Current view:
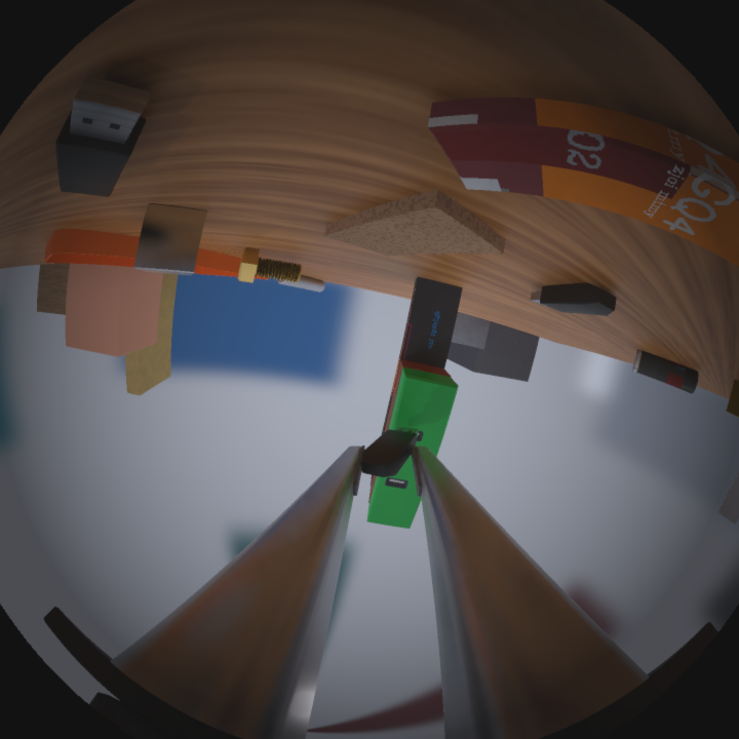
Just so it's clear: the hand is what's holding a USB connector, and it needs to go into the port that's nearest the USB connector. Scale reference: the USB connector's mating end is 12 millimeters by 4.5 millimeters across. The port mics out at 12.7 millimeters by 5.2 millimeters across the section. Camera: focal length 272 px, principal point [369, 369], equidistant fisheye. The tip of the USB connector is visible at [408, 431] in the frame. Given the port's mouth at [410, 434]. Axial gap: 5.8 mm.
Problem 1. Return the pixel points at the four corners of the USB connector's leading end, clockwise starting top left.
[398, 426], [418, 428], [418, 436], [398, 433]

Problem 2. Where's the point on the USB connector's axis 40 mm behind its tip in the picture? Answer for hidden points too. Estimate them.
[381, 460]

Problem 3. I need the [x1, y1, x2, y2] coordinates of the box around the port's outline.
[399, 428, 422, 440]

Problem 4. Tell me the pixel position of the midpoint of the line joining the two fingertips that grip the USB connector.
[388, 450]

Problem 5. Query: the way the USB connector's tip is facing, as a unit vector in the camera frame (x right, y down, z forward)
[0.41, -0.12, 0.90]

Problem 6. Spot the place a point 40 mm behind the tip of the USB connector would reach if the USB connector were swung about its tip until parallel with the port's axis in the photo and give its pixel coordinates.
[412, 468]

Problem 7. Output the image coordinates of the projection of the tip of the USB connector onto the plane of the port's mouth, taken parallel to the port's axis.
[407, 427]

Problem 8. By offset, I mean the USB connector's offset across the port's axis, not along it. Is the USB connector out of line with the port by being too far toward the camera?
Yes

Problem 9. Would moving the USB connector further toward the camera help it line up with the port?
No

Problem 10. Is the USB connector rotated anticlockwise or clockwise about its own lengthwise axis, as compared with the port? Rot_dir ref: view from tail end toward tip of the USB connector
anticlockwise

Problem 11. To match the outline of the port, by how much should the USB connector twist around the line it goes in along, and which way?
Clockwise, 12°.

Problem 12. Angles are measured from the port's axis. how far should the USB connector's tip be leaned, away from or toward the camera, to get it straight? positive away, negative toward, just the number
-8°

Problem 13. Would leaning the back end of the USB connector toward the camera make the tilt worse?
Yes

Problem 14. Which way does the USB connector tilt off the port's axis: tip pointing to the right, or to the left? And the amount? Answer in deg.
right, 19 degrees

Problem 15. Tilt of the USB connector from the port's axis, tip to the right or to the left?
right
